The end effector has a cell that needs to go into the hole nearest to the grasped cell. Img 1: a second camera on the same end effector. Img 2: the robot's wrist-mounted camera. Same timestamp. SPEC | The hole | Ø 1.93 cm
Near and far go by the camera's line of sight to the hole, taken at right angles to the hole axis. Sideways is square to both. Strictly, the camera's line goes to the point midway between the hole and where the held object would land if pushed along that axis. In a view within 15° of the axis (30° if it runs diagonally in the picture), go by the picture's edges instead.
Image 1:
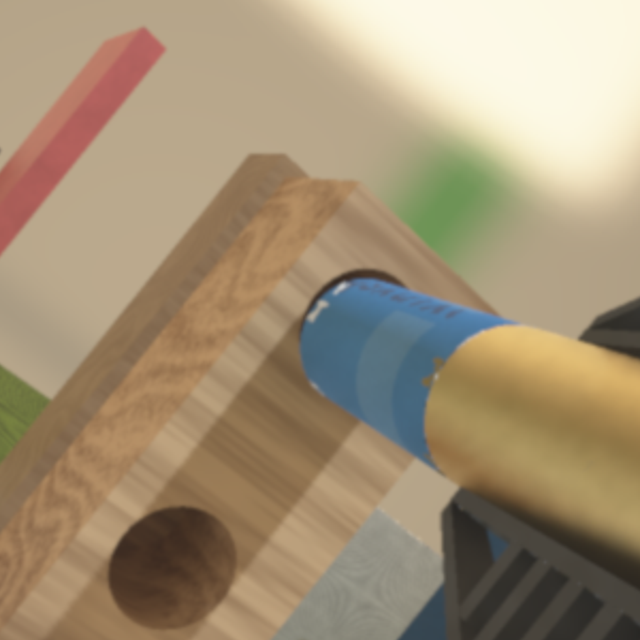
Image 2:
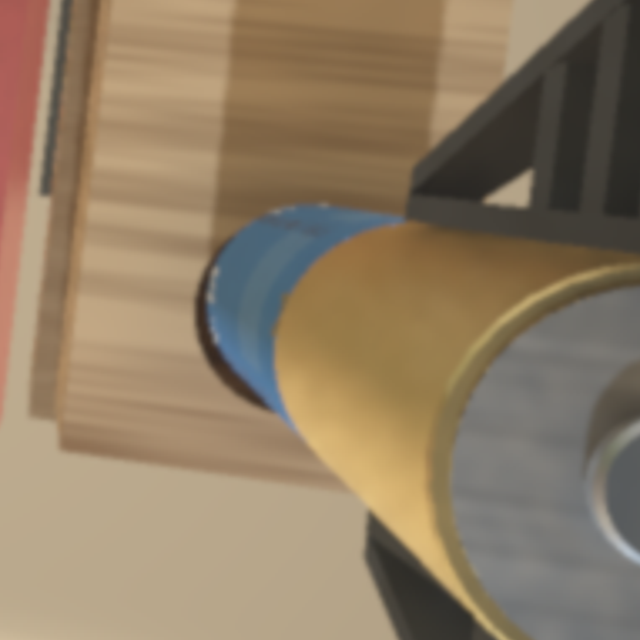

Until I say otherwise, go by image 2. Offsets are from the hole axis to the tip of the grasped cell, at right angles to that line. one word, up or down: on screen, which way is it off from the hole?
up
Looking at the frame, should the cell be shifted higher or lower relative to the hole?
Lower
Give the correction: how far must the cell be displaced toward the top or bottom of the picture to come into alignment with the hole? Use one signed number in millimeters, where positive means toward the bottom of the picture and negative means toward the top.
+1 mm
